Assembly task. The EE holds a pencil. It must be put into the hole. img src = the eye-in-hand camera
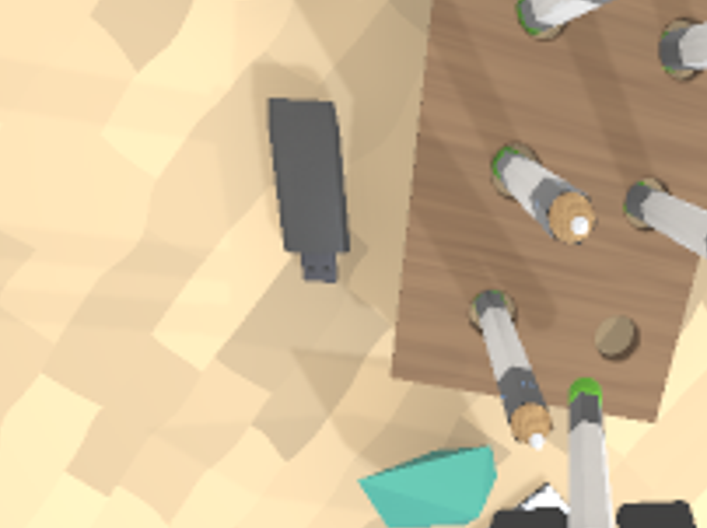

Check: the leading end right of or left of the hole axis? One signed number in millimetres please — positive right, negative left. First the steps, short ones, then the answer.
Leading end at [585, 392], hole at [617, 339]
Gap along the axis ≈ 15.9 mm
Pushed straight in, it lands at [574, 373]
Its miss has a component of 43.3 px left
Scale that way ≈ 3.92 px/mm
Offset = 43.3 / 3.92 = 11.0 mm
Final answer: -11.0

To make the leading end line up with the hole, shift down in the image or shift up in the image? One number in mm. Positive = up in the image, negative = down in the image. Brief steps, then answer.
Leading end at [585, 392], hole at [617, 339]
Gap along the axis ≈ 15.9 mm
Pushed straight in, it lands at [574, 373]
Its miss has a component of 31.9 px down in the image
Scale that way ≈ 4.0 px/mm
Offset = 31.9 / 4.0 = 8.0 mm
Final answer: 8.0

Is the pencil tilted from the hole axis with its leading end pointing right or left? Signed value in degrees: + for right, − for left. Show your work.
Leading end at [585, 392]
50 mm back along its center line: [589, 476]
If it were straight, that would be at [630, 472]
The difference has a component of 40.3 px left
At about 5.27 px/mm, that's 40.3 / 5.27 = 7.6 mm
Its back end leans asin(7.6 / 50) = 9° that way, so its leading end points right
Final answer: 9

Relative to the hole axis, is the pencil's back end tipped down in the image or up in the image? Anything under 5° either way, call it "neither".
neither

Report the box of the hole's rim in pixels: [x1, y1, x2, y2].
[595, 316, 639, 361]

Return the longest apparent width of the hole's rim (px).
46 px

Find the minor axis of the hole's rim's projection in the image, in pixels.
43 px

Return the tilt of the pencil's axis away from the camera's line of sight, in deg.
18°

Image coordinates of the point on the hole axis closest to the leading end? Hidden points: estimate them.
[631, 356]
